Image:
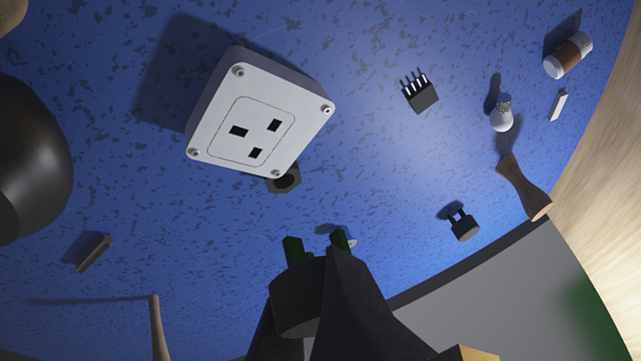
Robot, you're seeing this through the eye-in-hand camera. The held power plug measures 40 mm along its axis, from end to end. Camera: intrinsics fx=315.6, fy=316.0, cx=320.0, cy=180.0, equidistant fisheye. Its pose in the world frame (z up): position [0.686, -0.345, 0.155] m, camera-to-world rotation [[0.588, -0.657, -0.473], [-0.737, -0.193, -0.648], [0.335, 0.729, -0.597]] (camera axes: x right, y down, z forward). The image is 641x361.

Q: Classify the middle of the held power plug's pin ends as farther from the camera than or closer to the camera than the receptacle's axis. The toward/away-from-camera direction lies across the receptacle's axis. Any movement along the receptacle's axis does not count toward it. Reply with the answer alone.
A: farther
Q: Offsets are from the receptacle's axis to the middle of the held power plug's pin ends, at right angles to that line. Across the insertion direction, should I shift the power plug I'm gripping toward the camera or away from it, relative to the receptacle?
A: I should shift it toward the camera.
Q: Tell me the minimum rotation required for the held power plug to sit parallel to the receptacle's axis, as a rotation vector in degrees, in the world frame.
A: [4, 4, 0]
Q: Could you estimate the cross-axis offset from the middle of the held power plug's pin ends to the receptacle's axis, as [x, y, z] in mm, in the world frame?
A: [0.5, 13.2, 0.0]
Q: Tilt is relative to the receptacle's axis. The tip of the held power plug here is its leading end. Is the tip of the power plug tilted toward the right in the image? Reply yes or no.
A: yes
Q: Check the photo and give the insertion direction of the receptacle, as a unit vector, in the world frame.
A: [0.00, 0.00, -1.00]
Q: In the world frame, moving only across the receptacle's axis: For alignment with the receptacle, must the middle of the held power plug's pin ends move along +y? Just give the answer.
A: yes
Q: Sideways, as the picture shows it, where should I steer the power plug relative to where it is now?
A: Further left
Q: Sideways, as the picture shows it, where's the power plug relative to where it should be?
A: Too far right
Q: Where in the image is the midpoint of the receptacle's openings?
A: (250, 135)
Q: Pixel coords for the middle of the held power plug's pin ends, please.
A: (304, 240)
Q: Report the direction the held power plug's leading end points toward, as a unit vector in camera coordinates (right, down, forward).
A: [-0.24, -0.76, 0.60]
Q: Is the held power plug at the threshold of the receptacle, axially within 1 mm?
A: no
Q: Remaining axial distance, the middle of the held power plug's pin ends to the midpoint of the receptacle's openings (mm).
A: 68 mm
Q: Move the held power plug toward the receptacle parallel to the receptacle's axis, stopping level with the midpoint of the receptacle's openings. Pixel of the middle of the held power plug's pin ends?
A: (269, 141)
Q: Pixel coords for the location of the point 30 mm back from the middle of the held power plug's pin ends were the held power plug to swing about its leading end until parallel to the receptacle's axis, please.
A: (327, 300)
